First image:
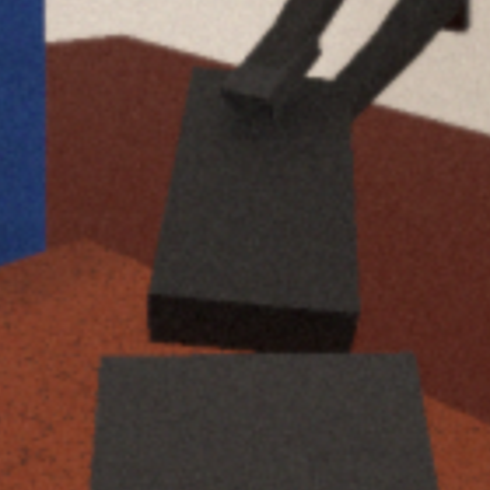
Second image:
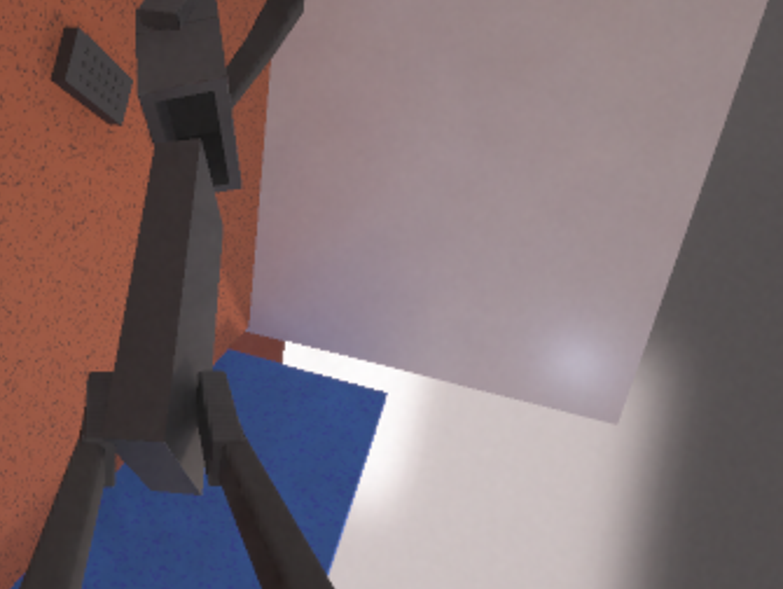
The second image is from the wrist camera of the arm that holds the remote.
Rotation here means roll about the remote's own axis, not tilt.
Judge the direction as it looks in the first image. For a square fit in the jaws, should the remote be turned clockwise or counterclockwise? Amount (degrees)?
Counterclockwise, 17.0°
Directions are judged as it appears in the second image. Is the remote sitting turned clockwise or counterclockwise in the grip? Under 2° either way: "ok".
Counterclockwise
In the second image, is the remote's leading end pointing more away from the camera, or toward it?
Away
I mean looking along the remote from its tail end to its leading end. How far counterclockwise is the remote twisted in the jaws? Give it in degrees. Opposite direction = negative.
17.0
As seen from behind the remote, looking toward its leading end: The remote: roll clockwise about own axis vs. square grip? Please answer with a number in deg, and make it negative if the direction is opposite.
-17.0
